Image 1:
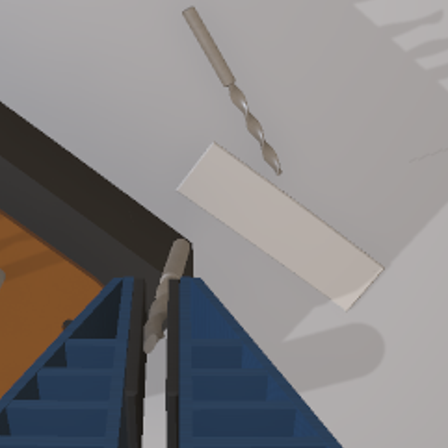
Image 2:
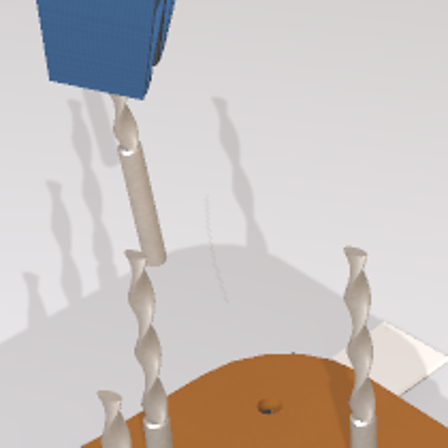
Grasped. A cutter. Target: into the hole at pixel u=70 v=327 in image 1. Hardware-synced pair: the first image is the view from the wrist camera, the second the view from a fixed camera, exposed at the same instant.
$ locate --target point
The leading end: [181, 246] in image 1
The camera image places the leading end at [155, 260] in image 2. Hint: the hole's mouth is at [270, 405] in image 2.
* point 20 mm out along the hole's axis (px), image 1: [58, 369]
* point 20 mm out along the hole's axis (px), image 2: [261, 298]
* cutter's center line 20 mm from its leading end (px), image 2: [132, 161]
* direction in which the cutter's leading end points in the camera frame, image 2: [0.09, 0.74, 0.67]
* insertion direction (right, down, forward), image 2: [0.02, 0.80, 0.61]
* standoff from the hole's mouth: 6.6 mm
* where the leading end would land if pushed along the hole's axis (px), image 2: [159, 294]
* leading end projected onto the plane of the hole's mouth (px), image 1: [181, 235]

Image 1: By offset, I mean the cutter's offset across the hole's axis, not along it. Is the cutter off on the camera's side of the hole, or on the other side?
the camera's side

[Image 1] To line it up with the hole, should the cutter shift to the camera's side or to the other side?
the other side

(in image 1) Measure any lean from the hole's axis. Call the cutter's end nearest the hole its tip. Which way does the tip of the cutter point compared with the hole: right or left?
Right

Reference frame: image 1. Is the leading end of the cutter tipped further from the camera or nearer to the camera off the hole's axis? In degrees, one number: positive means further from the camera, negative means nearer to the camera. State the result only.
+2

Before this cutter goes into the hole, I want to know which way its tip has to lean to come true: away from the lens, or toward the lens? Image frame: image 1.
Toward the lens

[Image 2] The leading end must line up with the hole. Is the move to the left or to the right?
right

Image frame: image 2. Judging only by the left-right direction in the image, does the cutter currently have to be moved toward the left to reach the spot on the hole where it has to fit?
No

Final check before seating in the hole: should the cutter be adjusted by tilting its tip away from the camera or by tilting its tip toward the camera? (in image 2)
It should be adjusted by tilting its tip 4° toward the camera.

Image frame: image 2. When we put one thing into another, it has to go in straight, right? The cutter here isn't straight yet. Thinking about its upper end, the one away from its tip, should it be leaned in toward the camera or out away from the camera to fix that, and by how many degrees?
Out away from the camera, 4 degrees.
